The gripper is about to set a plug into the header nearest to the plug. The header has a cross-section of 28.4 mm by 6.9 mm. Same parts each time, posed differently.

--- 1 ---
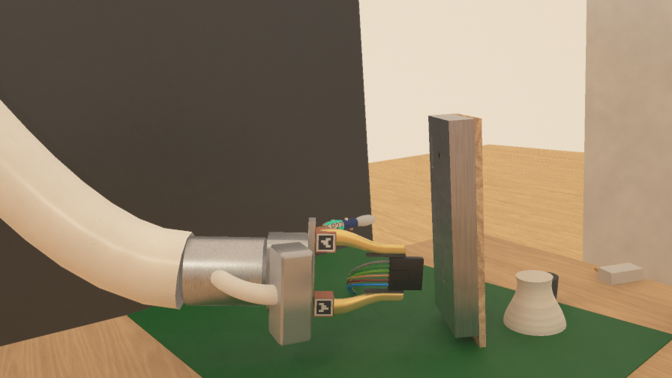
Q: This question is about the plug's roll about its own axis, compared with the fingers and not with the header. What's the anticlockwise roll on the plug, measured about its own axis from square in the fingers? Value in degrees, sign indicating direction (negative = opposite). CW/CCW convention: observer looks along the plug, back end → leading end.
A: 0
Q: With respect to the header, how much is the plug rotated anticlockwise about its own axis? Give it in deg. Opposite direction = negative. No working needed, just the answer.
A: 0
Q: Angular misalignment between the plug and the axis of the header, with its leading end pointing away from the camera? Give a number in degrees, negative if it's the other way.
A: 2

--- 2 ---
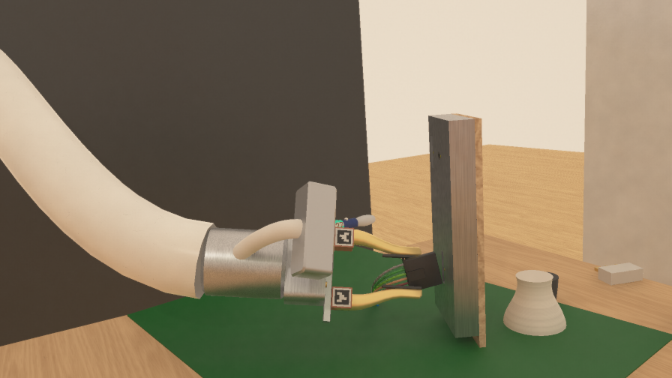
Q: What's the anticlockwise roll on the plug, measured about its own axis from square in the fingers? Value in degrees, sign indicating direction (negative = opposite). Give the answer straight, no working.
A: -27
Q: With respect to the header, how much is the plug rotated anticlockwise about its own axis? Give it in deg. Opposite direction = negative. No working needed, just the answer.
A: 5
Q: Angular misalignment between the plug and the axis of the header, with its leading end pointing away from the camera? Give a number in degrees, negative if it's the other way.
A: -2

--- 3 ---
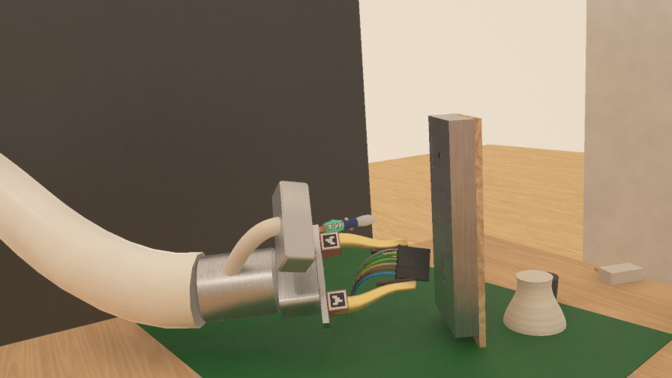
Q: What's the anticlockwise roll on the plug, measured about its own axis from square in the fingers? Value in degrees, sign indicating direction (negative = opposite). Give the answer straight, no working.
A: -18
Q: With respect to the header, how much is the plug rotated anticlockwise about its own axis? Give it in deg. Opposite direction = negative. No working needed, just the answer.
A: 25
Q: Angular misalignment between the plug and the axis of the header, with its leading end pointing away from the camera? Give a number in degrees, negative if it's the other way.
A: 4

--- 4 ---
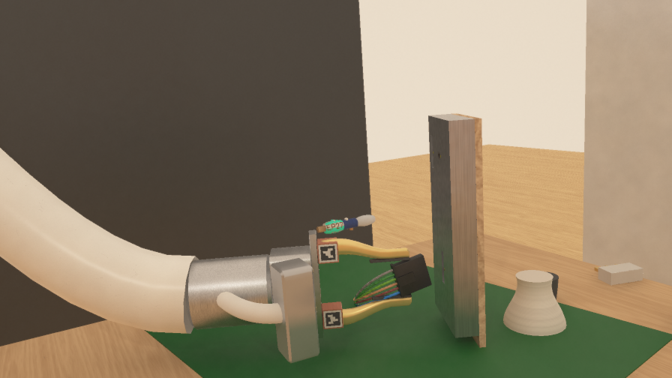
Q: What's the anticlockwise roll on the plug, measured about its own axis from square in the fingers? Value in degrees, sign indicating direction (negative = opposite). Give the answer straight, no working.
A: 1
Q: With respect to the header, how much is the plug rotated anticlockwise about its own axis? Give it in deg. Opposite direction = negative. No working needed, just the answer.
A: 0
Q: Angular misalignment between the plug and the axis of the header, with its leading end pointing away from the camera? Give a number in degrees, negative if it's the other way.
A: 6
